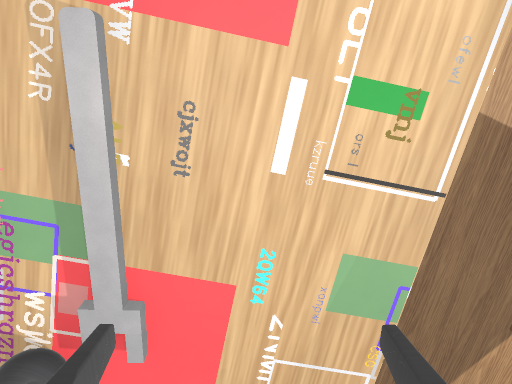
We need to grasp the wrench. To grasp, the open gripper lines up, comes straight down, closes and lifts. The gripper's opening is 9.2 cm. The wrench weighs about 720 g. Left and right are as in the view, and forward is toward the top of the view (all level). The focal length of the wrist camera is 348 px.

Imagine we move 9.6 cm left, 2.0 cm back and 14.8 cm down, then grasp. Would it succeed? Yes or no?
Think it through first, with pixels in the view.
Open fingertips: [64, 225] and [185, 226]
Their height above the table: 0.6 cm
Way in: clear.
The fingers overlap it by 0.8 cm from their tips.
Width at the pads: 2.2 cm
Once gripped, the pads press on it head-on.
Weight: about 720 g
Center of mass: [103, 225], 0.1 cm horizontally from the middle of where it's gripped
The pads can hold that.
Answer: Yes

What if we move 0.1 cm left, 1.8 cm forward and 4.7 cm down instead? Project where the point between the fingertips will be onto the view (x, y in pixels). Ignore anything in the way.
[245, 231]

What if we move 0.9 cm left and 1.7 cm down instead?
[225, 304]

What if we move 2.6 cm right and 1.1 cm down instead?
[317, 313]
